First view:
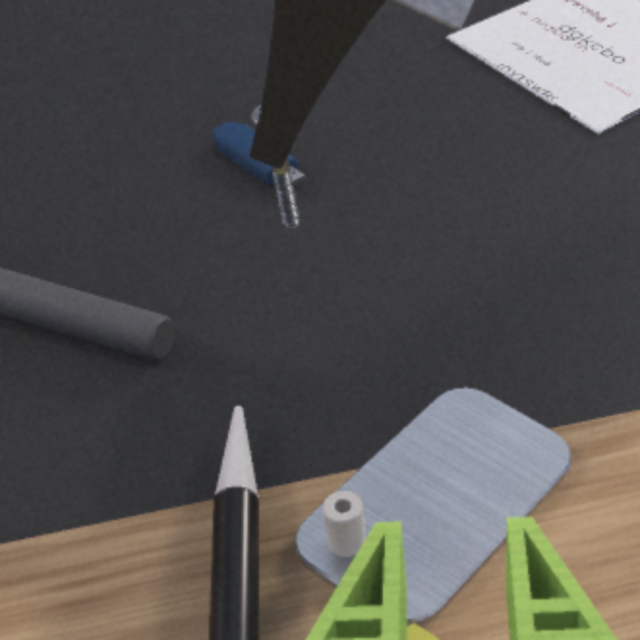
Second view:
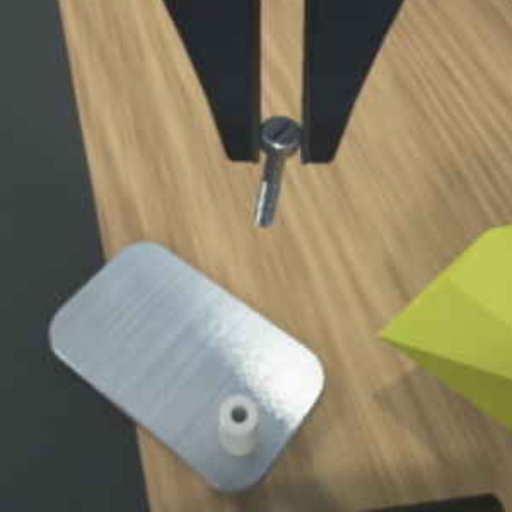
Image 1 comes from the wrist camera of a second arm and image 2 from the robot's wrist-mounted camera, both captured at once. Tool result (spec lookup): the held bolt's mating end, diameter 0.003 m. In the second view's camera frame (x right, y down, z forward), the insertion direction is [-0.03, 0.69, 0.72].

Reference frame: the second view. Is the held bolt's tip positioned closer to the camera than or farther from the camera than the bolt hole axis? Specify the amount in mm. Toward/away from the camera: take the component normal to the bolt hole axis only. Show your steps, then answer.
The second view: tip at (263, 220), bolt hole at (239, 414)
The first view: tip at (291, 222), bolt hole at (342, 505)
Let g be the gap along the axis, d the offset away from the second view's camera, and s the offset to the right in the second view
s ≈ 3.7 mm
In the second view it looks 28.0 mm out along the axis: 0.35 g + 0.94 d - 0.03 s = 28.0
In the first view it looks 50.2 mm out along the axis: 0.61 g - 0.15 d - 0.78 s = 50.2
Solving: g = 86.5 mm, d = -2.3 mm
Answer: 2.3 mm closer
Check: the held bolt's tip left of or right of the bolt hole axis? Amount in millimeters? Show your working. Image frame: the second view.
Tip at (263, 220), bolt hole at (239, 414)
Gap along the axis ≈ 86.3 mm
Pushed straight in, it lands at (254, 423)
Its miss has a component of 15.0 px right
Scale that way ≈ 4.09 px/mm
Offset = 15.0 / 4.09 = 3.7 mm
Answer: 3.7 mm right
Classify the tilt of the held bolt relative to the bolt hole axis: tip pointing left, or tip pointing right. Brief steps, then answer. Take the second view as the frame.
Tip at (263, 220)
20 mm back along its center line: (279, 141)
If it were straight, that would be at (267, 137)
The difference has a component of 12.2 px right
At about 7.29 px/mm, that's 12.2 / 7.29 = 1.7 mm
Its top leans asin(1.7 / 20) = 5° that way, so its tip points left
Answer: left
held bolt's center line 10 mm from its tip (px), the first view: (282, 176)
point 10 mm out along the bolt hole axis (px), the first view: (339, 479)
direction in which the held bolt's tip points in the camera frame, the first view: [-0.01, 0.53, 0.85]
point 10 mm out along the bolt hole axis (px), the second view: (239, 398)
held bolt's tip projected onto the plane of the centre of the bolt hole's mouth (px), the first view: (332, 517)
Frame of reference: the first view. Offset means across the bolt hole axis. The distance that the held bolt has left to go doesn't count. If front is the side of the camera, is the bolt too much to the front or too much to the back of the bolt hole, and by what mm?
Too much to the front, 3.2 mm.
